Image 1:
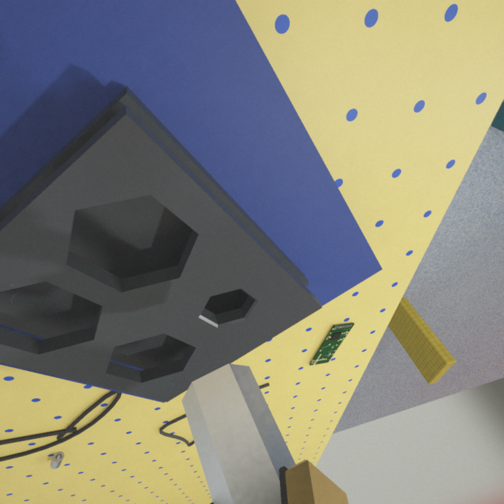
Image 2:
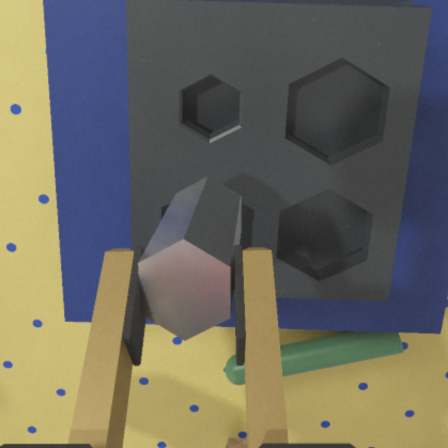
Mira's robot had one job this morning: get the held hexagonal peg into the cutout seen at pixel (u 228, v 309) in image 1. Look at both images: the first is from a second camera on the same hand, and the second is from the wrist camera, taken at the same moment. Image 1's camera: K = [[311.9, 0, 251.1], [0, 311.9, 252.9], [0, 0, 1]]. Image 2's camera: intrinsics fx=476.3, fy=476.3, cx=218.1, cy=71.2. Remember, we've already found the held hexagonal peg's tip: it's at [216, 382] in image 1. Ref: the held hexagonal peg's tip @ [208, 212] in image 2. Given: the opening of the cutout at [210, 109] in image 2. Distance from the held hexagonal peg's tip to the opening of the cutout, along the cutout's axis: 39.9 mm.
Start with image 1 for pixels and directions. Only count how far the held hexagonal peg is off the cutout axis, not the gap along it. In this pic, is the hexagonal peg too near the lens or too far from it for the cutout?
Too near

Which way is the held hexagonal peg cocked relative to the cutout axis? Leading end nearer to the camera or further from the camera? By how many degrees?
6° nearer

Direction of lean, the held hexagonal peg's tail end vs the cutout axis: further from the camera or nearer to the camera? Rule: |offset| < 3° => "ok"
Further

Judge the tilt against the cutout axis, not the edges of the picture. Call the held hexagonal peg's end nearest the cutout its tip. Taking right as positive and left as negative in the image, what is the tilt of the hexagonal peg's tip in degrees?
-10°

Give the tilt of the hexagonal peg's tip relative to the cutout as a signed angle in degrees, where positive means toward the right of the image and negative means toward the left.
-10°

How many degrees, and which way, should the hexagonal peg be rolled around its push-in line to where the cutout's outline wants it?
3° clockwise.

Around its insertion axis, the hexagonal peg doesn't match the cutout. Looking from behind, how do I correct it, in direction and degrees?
Clockwise by 3°
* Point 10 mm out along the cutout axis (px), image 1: [233, 327]
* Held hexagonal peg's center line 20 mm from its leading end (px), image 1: [241, 446]
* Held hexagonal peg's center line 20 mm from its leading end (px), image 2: [199, 240]
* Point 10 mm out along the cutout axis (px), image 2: [209, 118]
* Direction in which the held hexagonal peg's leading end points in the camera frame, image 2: [0.10, -0.09, 0.99]
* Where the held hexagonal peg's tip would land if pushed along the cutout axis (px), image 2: [211, 157]
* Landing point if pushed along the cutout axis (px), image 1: [198, 291]

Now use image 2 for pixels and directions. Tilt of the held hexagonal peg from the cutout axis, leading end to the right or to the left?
Right
